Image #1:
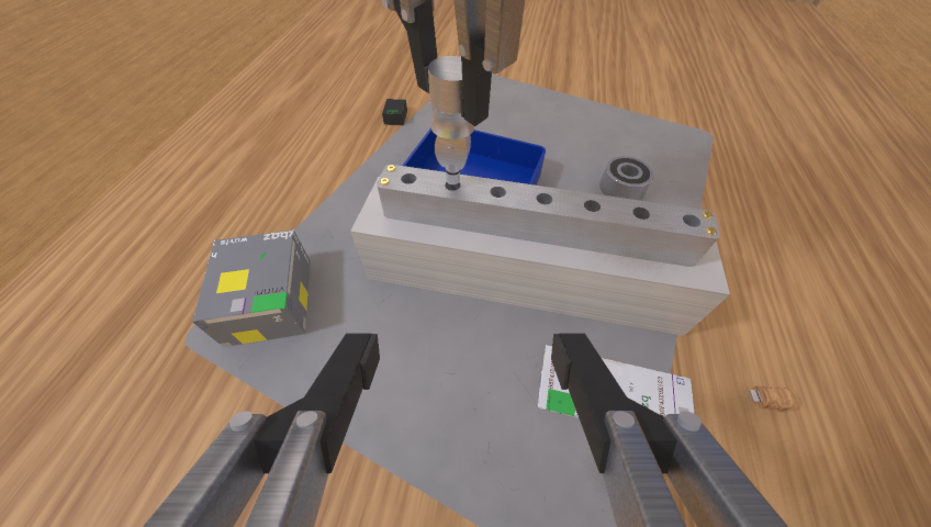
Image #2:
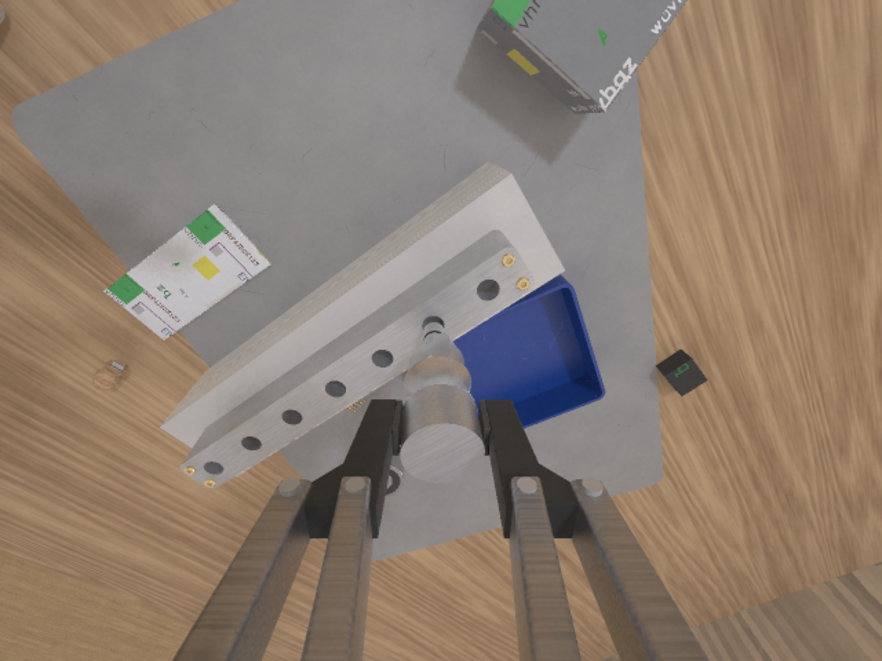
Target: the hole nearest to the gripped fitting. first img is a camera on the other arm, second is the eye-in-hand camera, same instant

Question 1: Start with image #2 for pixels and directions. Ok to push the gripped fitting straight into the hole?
Yes. It's lined up and straight, so slide it straight in.
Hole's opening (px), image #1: (452, 185)
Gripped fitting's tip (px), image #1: (452, 180)
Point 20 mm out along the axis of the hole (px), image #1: (452, 161)
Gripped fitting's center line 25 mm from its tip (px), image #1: (452, 149)
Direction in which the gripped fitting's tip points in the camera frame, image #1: [-0.03, 0.58, 0.81]
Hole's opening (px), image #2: (433, 325)
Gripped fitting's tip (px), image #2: (433, 330)
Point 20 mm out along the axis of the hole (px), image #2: (435, 347)
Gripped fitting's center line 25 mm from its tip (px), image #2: (435, 360)
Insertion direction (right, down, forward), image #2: [-0.07, -0.49, 0.87]
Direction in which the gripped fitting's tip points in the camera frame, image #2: [-0.05, -0.49, 0.87]
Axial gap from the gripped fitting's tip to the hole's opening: 4.4 mm
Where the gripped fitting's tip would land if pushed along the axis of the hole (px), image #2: (433, 326)
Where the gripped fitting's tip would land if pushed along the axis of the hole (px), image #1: (453, 185)
